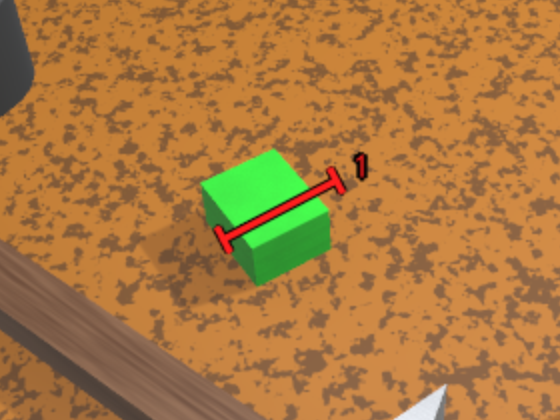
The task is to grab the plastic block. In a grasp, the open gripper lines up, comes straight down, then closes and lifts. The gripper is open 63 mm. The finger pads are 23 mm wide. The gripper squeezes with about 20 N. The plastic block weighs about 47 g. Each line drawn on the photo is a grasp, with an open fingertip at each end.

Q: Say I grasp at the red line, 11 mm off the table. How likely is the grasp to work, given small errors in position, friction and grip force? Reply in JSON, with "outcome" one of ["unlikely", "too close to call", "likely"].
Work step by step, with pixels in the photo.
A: Open fingertips: (223, 239) and (336, 180)
Way in: clear.
The fingers overlap it by 16 mm from their tips.
Width at the pads: 39 mm
Once gripped, the pads press on it head-on.
Weight: about 47 g
Center of mass: (265, 216), 1 mm horizontally from the middle of where it's gripped
The pads can hold that.
Answer: {"outcome": "likely"}
